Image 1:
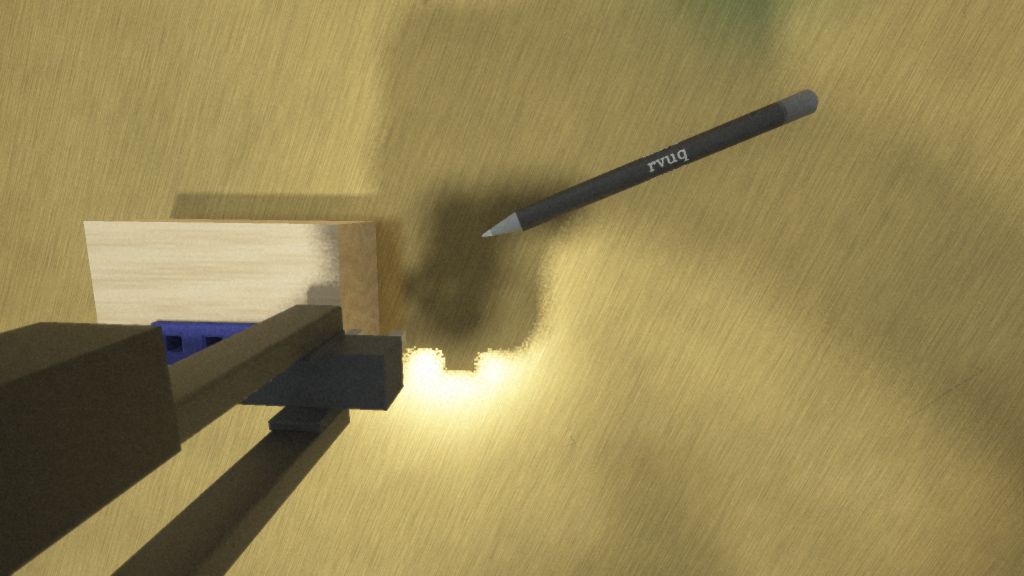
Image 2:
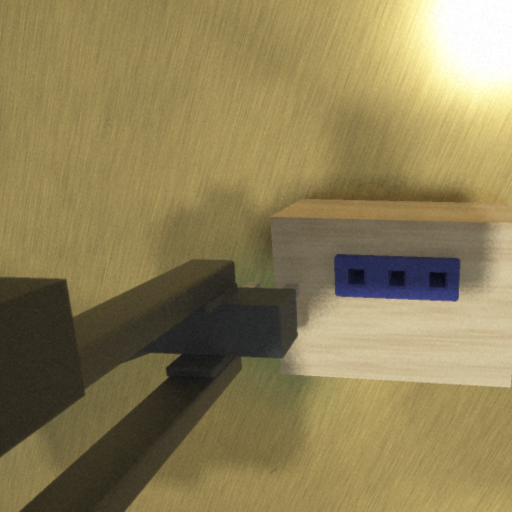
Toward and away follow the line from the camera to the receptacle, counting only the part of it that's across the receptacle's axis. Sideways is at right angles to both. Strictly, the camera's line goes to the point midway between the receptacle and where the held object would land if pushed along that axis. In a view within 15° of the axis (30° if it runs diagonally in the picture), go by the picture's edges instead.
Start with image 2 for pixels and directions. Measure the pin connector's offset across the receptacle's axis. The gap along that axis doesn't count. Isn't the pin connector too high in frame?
No

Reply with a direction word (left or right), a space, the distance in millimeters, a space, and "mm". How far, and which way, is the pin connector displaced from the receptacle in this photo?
left 43.1 mm

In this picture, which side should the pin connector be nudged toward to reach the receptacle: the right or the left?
It should be nudged toward the right.

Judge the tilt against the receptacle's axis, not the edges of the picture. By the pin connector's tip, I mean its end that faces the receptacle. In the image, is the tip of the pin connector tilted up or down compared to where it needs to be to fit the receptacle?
down
